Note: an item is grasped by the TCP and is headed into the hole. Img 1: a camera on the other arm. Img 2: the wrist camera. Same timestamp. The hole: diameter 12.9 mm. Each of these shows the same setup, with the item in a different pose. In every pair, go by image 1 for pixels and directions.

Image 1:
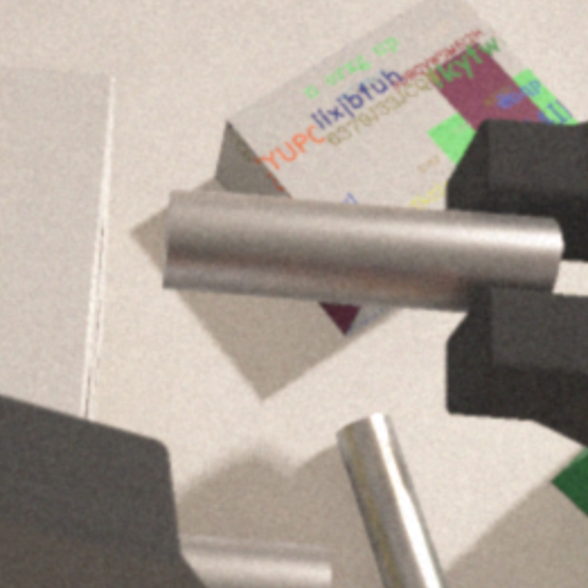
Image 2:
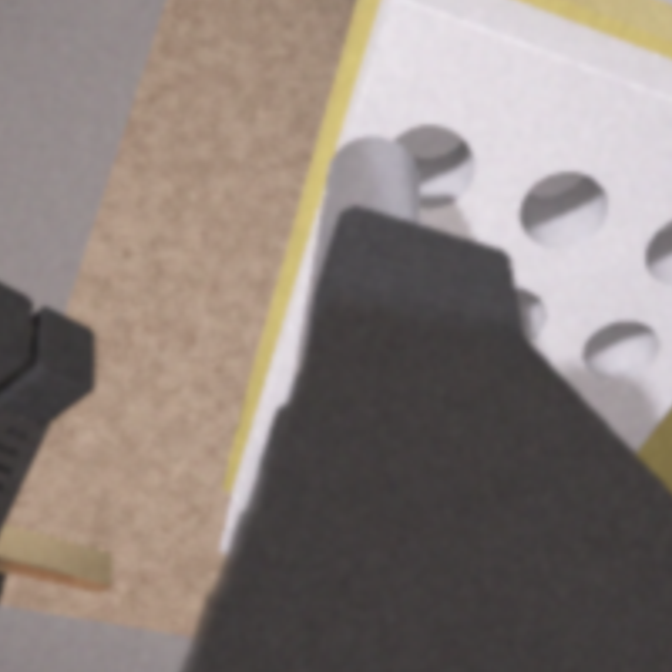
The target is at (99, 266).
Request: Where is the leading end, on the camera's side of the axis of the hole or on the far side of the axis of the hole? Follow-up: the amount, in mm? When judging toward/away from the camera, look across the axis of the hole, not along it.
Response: 7 mm to the camera's side

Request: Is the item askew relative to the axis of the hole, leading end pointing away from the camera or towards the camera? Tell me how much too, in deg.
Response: 0.0°

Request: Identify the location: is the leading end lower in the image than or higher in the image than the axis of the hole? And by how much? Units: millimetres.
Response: 4 mm higher
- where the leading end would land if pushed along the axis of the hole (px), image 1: (100, 234)
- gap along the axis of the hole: 8 mm

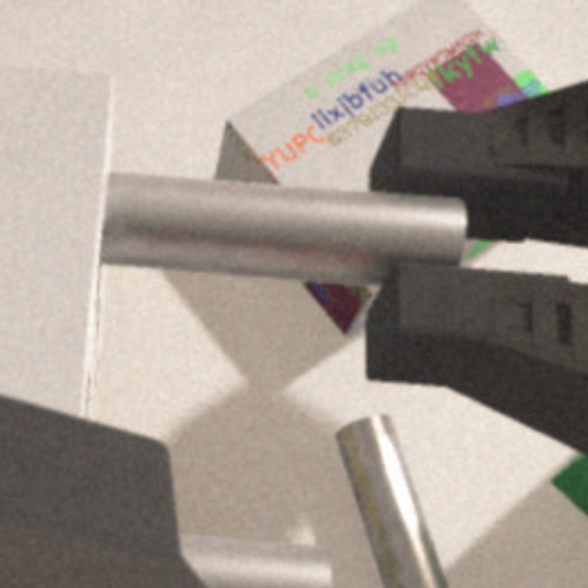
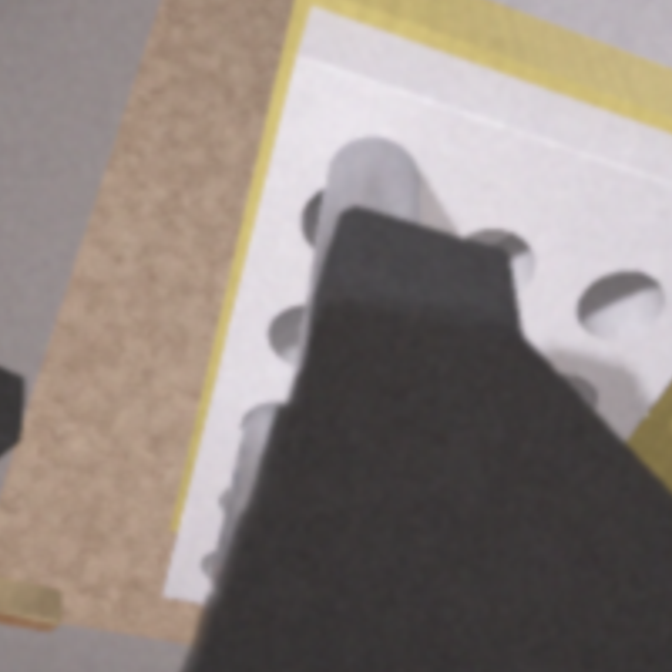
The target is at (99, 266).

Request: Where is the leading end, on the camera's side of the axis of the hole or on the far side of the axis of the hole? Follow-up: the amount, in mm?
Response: 5 mm to the far side

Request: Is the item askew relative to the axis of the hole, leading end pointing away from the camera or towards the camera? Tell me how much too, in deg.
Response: 0.0°

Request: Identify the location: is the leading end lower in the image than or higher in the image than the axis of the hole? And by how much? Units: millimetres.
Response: 6 mm higher
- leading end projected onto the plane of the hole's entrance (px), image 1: (104, 218)
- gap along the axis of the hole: 0 mm

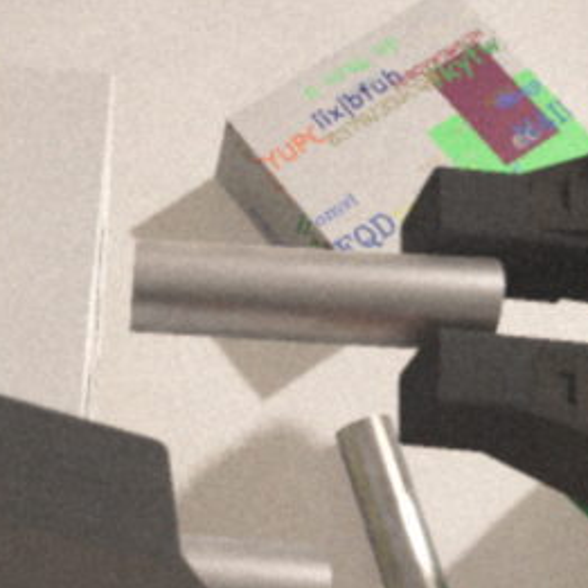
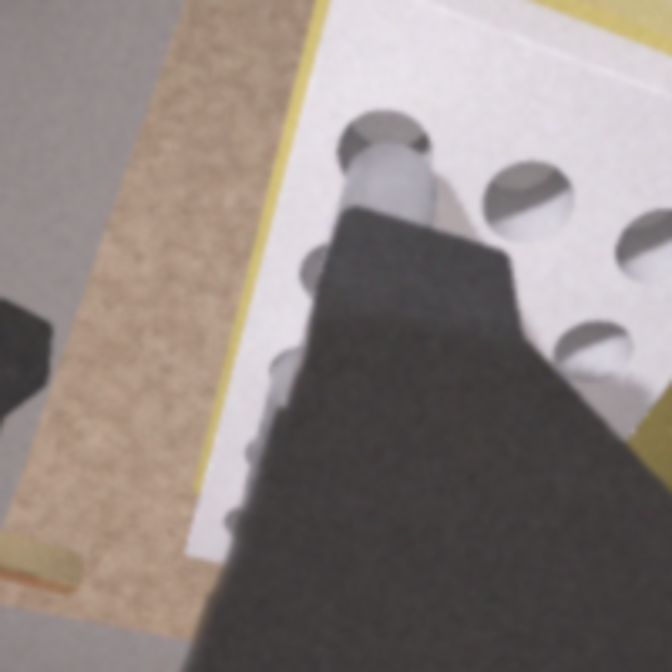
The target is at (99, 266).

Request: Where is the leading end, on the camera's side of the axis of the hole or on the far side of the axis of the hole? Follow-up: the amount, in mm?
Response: 1 mm to the far side

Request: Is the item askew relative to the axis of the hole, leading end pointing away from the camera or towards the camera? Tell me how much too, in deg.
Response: 1.9° away

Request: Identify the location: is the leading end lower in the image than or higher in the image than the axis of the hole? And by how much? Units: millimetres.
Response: 2 mm lower
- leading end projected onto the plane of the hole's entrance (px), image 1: (98, 283)
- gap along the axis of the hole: 5 mm

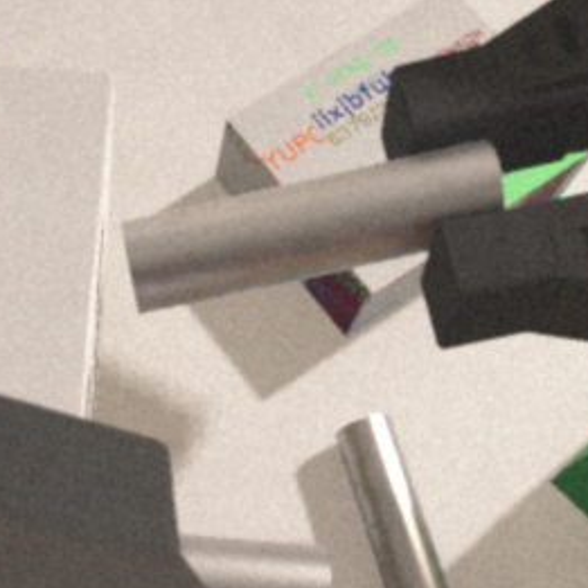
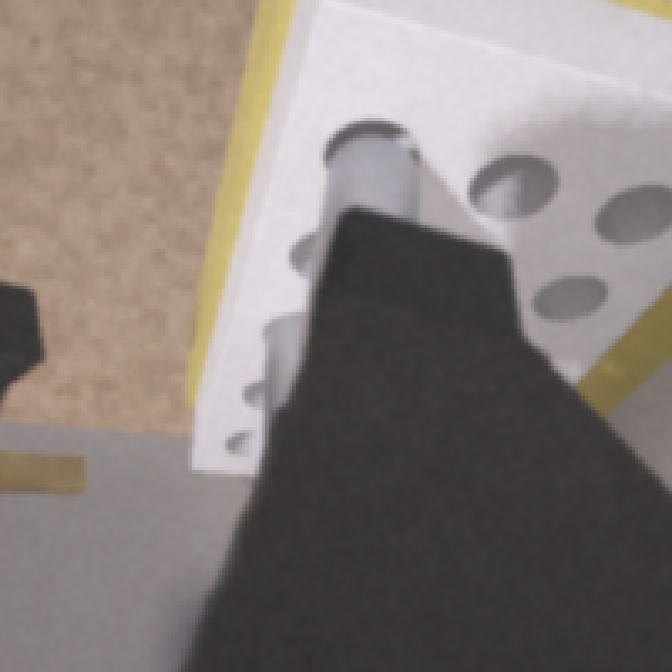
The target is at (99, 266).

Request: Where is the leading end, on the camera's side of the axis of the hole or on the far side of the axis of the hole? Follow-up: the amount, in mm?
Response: 0 mm

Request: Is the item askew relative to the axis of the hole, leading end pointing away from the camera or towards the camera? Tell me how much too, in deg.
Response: 1.6° away

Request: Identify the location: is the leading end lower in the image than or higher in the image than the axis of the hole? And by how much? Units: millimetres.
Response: 0 mm
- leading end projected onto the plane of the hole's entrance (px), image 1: (99, 266)
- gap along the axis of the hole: 4 mm

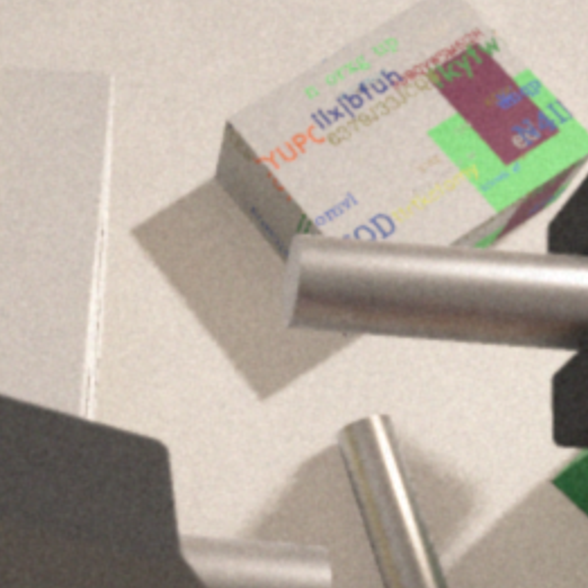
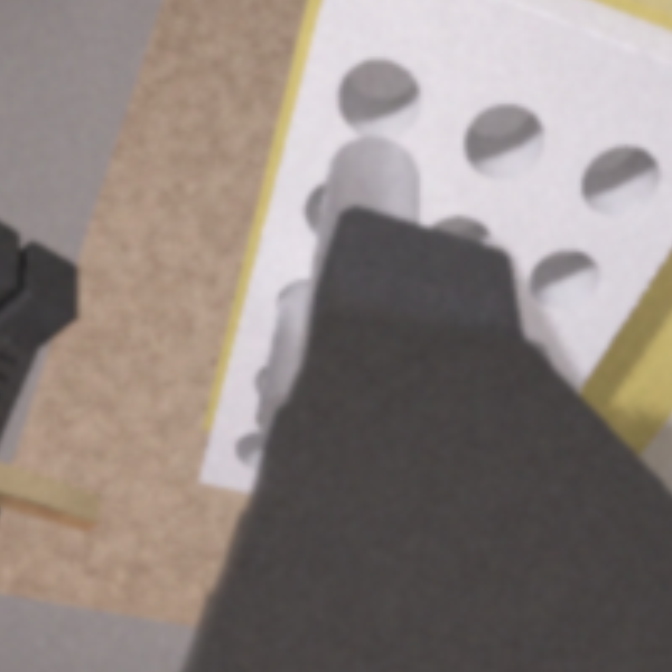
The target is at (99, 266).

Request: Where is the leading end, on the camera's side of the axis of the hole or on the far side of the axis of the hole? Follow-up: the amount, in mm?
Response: 0 mm

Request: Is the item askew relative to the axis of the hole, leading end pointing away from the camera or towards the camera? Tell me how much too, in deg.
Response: 0.0°

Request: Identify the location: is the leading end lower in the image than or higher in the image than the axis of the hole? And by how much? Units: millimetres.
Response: 0 mm
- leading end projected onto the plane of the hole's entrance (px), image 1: (99, 266)
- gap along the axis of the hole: 25 mm

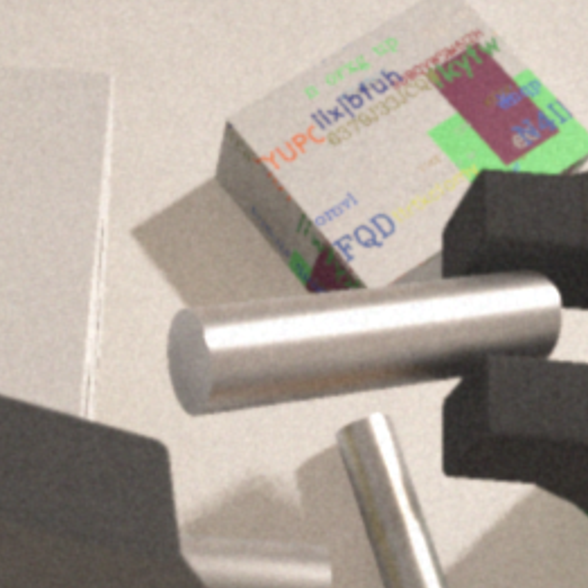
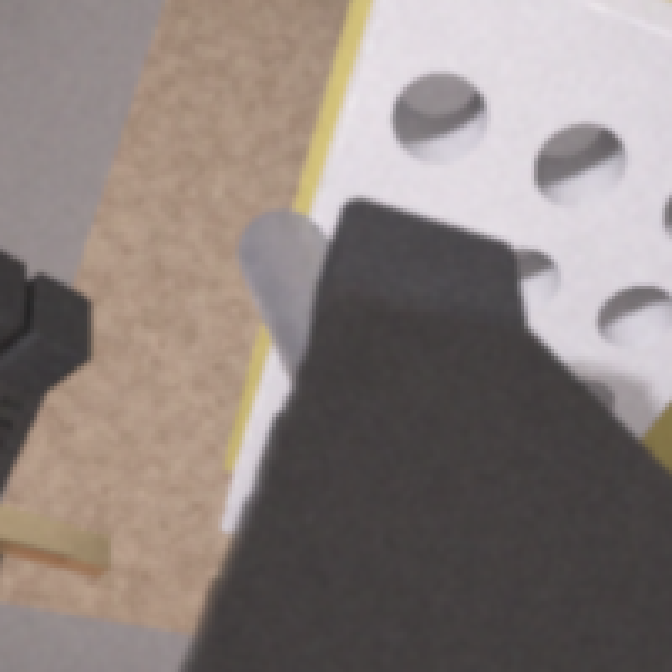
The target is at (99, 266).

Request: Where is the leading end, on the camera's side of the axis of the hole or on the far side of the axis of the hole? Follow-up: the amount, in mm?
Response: 23 mm to the camera's side

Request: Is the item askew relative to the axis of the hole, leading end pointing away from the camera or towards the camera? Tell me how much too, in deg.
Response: 20.9° towards

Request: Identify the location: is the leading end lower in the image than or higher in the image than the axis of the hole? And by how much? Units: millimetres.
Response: 11 mm lower
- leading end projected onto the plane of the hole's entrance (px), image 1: (87, 354)
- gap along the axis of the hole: 11 mm
